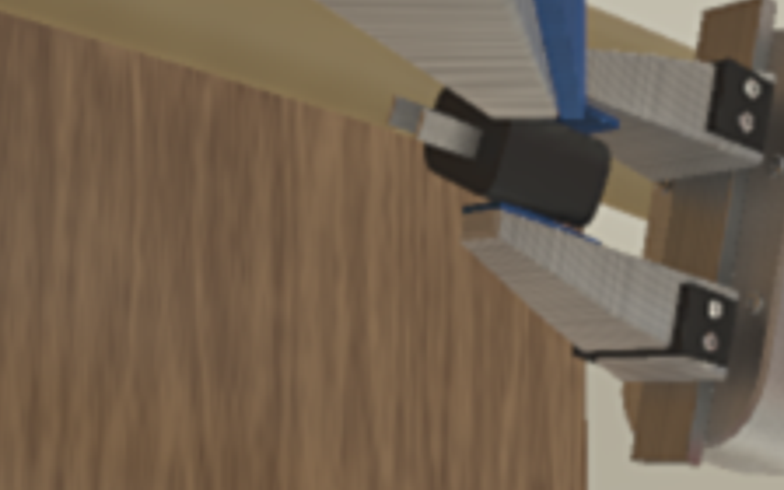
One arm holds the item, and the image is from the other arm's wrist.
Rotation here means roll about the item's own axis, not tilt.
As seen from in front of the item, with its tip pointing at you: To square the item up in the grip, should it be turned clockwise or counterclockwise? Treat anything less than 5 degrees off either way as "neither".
Counterclockwise

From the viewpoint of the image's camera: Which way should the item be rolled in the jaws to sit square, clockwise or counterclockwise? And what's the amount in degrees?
20 degrees counterclockwise

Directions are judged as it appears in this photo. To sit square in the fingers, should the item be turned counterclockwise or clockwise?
Counterclockwise
